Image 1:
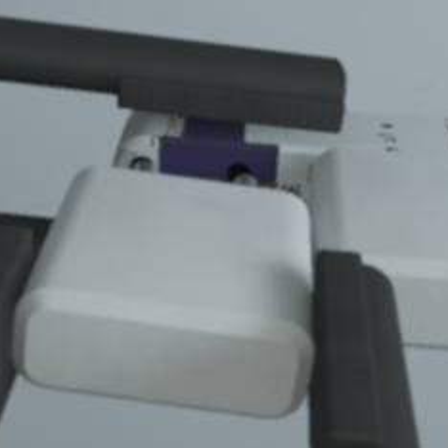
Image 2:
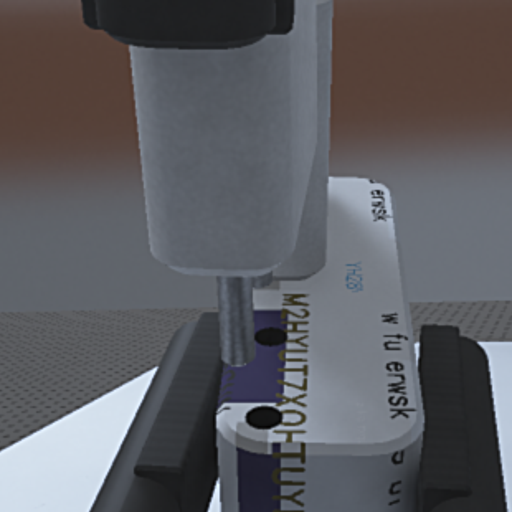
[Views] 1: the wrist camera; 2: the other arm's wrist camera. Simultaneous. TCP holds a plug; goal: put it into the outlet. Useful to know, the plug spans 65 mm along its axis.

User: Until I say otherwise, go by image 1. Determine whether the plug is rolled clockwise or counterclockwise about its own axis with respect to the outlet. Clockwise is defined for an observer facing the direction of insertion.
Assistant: Clockwise
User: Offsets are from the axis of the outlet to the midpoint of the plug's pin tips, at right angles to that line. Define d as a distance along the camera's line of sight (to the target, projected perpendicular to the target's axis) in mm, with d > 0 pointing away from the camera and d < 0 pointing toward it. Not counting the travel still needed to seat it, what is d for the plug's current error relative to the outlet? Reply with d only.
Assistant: -3
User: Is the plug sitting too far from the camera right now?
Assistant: No
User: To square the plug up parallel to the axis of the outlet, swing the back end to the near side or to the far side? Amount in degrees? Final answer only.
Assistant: 1° to the far side
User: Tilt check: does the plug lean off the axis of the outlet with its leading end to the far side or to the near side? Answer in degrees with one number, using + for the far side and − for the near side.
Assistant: 1
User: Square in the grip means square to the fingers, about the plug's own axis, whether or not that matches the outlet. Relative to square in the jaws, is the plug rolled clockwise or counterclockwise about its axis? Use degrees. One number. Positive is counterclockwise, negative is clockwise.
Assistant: -4
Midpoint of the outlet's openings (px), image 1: (190, 170)
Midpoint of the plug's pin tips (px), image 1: (195, 177)
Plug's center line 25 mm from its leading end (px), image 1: (184, 234)
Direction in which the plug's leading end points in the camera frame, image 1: [0.05, -0.41, 0.91]
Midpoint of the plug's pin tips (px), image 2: (248, 318)
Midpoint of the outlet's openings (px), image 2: (267, 374)
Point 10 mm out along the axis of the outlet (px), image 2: (267, 315)
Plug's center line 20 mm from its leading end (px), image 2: (242, 186)
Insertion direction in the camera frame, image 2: [-0.04, 0.86, 0.51]
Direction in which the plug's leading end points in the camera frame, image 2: [-0.02, 0.86, 0.51]
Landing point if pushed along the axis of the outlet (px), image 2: (250, 368)
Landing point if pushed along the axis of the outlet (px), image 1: (198, 159)
